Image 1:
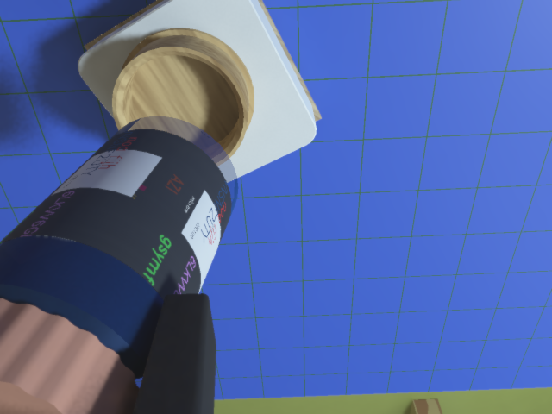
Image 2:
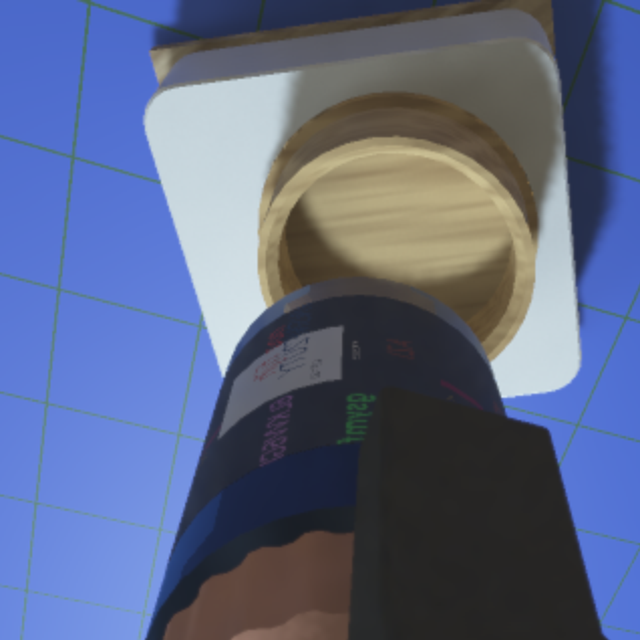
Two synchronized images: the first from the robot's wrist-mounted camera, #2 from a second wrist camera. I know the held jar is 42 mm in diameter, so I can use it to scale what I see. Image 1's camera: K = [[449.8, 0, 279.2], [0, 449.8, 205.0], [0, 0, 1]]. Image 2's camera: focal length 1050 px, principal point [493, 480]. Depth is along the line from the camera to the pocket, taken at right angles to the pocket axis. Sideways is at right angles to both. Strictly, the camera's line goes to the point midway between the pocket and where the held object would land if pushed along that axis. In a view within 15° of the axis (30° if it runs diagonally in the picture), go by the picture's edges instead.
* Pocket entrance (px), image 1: [180, 115]
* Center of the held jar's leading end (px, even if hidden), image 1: [173, 176]
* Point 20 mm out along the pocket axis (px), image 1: [170, 138]
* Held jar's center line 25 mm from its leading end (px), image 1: [142, 223]
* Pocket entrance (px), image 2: [397, 275]
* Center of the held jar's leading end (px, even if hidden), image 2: [362, 405]
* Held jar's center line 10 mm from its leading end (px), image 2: [362, 432]
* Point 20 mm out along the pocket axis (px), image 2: [395, 326]
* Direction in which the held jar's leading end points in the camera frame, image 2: [-0.11, -0.46, 0.88]
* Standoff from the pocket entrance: 40.4 mm
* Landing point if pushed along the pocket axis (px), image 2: [372, 289]
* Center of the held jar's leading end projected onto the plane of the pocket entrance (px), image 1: [192, 123]
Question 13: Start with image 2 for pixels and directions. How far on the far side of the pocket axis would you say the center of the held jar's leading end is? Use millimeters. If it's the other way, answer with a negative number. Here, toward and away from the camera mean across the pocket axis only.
+3.3
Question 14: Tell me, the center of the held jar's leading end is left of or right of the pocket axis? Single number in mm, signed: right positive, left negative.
-4.4
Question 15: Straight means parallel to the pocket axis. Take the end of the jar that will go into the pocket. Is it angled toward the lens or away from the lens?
Away from the lens
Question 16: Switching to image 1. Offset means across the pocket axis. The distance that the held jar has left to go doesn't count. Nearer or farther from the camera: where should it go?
nearer
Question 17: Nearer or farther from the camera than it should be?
farther
